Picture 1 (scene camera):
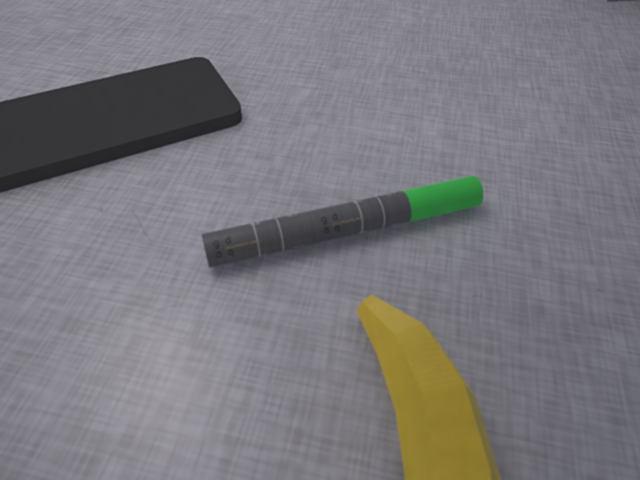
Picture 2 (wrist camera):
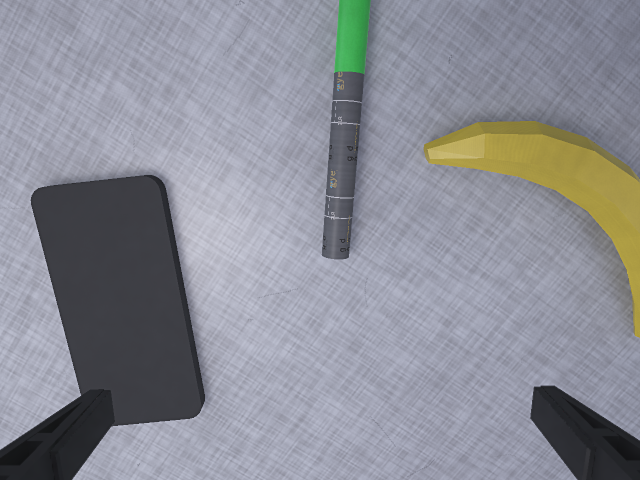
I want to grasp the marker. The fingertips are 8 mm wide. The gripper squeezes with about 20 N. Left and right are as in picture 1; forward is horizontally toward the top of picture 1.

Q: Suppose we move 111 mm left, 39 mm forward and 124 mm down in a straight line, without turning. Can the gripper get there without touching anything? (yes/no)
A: yes
